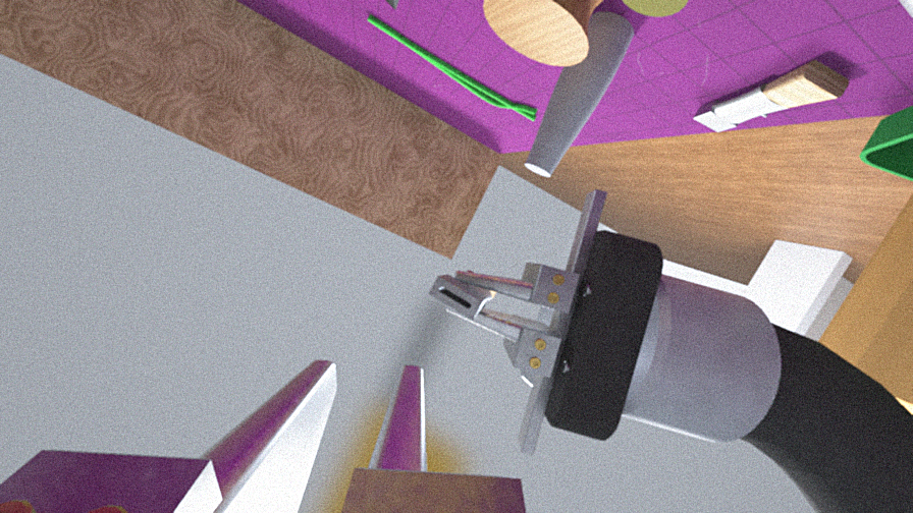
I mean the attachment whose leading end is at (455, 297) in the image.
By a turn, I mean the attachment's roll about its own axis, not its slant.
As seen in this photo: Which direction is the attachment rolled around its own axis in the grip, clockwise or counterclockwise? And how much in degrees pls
Clockwise, 14°
